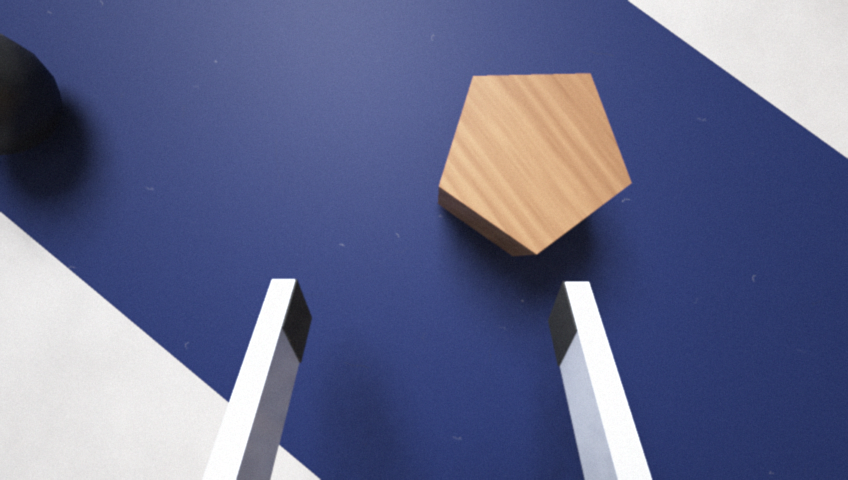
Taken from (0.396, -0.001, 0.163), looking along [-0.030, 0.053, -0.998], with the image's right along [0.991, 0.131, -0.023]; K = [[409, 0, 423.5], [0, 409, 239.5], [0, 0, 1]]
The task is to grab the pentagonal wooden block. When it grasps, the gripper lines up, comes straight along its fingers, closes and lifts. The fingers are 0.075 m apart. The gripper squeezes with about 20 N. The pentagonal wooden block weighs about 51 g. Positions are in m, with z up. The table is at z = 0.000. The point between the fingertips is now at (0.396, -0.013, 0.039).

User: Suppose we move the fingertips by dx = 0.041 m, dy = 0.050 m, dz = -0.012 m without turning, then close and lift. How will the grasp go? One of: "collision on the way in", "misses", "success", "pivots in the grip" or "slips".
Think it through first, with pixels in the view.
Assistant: Open fingertips: (459, 165) and (685, 165)
Their height above the table: 0.027 m
Way in: a finger hits the pentagonal wooden block at (460, 199).
Answer: collision on the way in

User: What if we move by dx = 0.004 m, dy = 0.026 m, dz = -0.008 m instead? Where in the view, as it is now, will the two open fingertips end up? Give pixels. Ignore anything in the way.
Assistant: (336, 218) and (568, 219)

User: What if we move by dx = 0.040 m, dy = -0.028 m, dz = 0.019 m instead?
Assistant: (421, 439) and (727, 445)
